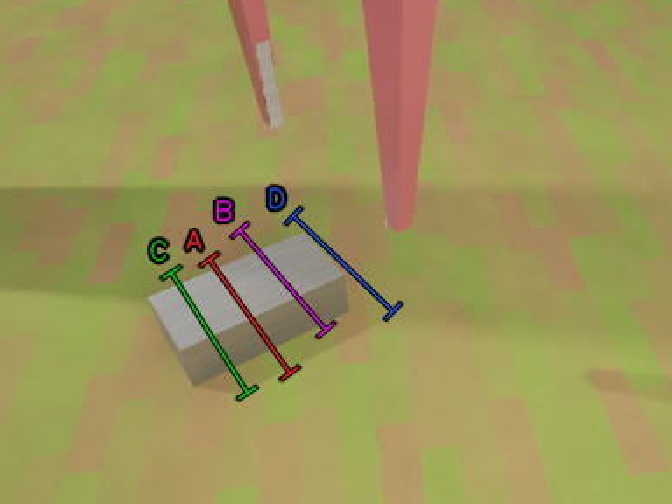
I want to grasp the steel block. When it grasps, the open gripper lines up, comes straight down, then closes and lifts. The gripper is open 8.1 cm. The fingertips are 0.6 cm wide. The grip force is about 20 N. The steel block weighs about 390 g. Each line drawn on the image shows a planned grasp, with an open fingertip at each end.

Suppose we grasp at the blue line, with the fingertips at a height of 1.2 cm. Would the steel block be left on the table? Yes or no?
Yes
